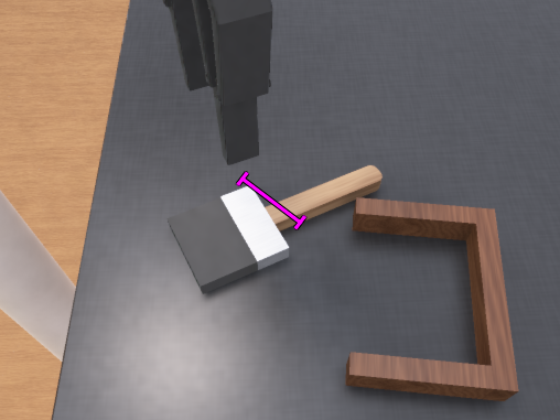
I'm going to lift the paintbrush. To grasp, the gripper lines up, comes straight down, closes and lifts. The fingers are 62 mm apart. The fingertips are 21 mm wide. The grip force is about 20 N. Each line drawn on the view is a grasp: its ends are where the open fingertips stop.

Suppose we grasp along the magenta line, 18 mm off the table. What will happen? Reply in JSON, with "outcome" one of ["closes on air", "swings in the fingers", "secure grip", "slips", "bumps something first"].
{"outcome": "closes on air"}
